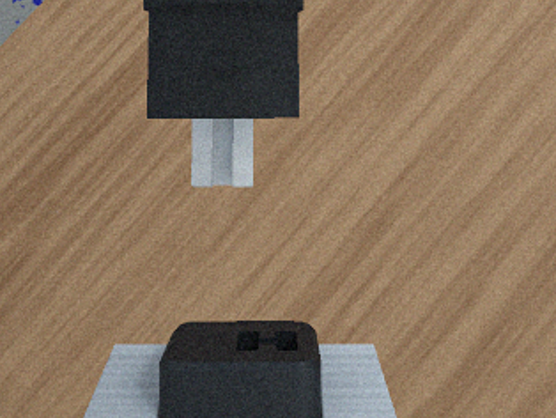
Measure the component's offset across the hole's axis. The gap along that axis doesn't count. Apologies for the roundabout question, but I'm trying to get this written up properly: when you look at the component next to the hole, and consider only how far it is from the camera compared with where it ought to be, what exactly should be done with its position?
Move it farther from the camera
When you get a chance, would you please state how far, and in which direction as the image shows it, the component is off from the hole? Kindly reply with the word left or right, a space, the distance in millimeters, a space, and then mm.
left 7 mm
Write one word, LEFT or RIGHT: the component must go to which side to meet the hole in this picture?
RIGHT
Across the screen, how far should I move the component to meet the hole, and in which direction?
7 mm to the right
